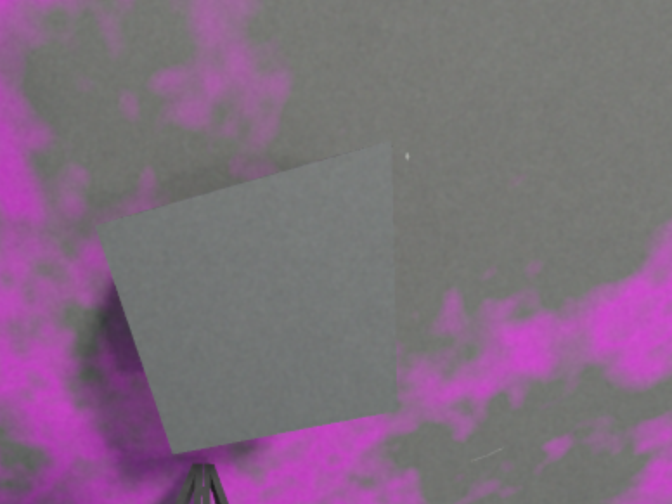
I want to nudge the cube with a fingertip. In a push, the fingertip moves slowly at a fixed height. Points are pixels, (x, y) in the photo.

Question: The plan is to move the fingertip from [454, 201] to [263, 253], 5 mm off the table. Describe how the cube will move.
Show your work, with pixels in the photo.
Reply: In the photo, it goes mostly left.
The center of mass is at [250, 297]. Projected to the push's height, it's at [244, 281].
The push's line passes above the center of mass.
Pushing left, above the center of mass, turns it counterclockwise.
Answer: It slides, and turns counterclockwise by about 20° (seen from above).
